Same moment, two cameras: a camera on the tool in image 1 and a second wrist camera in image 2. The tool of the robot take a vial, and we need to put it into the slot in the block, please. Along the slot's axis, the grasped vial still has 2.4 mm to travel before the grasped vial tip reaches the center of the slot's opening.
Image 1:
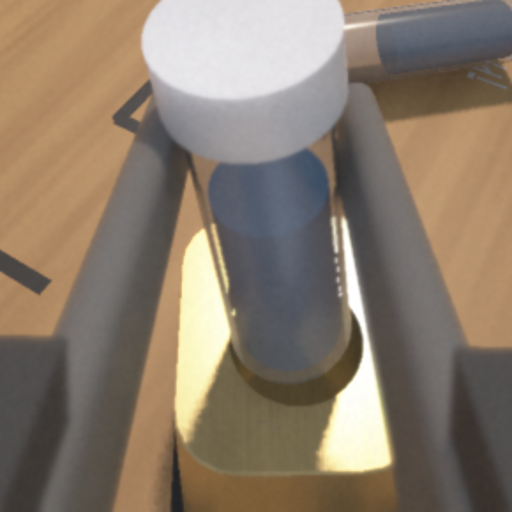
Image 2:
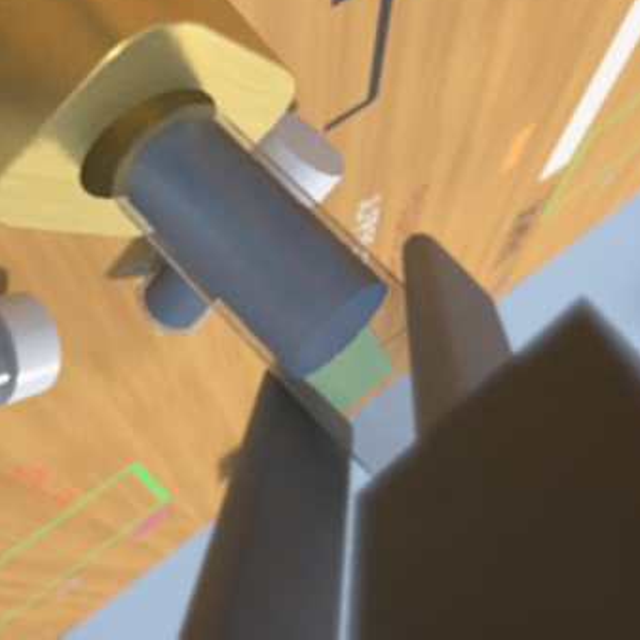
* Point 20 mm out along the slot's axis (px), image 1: (302, 252)
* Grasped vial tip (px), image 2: (166, 154)
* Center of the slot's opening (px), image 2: (150, 145)
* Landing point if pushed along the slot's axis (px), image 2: (155, 140)
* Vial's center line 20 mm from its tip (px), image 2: (276, 265)
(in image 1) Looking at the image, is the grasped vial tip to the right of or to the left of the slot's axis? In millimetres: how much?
1 mm left
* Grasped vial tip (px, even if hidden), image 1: (290, 327)
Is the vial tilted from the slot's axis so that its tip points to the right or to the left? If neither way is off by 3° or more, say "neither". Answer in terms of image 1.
Right
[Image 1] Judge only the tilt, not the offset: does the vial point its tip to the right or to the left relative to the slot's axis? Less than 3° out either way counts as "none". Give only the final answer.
Right
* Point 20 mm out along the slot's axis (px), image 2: (244, 268)
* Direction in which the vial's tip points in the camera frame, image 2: [-0.69, -0.63, 0.34]
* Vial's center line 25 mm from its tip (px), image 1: (272, 216)
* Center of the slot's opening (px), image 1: (296, 338)
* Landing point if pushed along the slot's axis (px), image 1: (290, 337)
